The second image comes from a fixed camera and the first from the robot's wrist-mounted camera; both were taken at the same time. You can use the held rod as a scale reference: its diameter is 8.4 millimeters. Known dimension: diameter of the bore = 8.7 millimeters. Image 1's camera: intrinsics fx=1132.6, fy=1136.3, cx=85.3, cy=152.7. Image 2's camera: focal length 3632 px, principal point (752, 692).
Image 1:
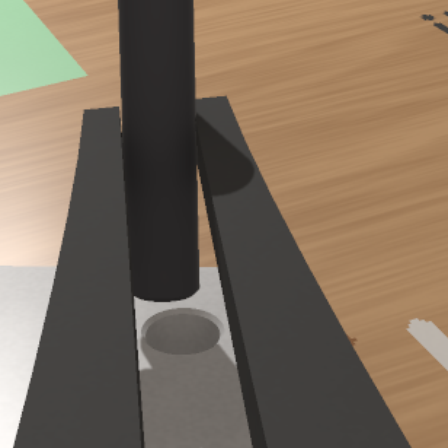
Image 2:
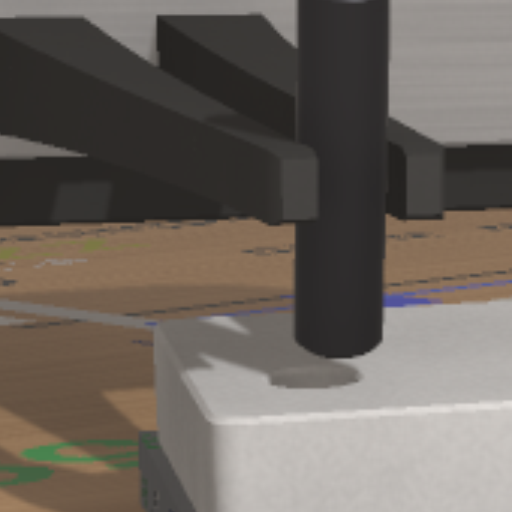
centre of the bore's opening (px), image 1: (182, 330)
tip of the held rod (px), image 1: (163, 292)
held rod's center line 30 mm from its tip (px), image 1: (156, 34)
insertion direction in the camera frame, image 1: [0.07, 0.91, 0.42]
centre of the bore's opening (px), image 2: (313, 377)
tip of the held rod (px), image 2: (338, 341)
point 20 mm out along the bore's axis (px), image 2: (305, 169)
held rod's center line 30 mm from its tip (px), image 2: (342, 45)
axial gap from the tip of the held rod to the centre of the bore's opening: 4 mm
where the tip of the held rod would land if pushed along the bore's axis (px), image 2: (339, 380)
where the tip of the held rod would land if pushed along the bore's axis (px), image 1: (164, 320)
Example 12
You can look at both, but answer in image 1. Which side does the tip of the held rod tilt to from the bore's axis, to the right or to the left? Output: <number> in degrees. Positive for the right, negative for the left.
-1.1
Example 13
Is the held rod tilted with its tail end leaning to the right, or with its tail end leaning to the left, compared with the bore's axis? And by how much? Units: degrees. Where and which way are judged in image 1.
right, 1.1 deg
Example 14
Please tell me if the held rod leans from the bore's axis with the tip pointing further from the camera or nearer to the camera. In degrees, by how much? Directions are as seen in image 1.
nearer, 14.5 deg
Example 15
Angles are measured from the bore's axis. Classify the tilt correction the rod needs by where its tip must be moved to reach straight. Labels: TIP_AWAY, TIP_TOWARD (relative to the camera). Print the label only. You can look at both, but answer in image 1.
TIP_AWAY
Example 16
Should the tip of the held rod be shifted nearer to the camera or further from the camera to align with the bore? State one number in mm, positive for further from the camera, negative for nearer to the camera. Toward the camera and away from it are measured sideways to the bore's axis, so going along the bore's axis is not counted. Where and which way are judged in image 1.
-2
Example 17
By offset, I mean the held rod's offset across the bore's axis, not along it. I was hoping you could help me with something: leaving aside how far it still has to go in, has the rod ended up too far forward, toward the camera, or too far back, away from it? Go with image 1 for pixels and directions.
back
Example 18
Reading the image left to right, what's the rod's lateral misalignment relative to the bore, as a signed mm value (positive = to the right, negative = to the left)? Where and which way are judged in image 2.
+3 mm
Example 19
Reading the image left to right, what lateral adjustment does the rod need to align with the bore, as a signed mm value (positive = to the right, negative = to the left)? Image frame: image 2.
-3 mm
